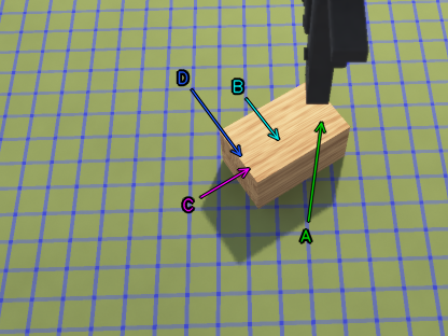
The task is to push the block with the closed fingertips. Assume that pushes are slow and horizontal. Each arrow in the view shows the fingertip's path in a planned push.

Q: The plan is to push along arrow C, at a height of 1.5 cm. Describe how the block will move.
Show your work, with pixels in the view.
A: The push goes from [201, 197] to [248, 169].
In the view, it goes mostly right.
The center of mass is at [284, 143].
The push's line passes through the center of mass.
Pushing right, through the center of mass, slides it with almost no turn.
Answer: It slides along with almost no turn.
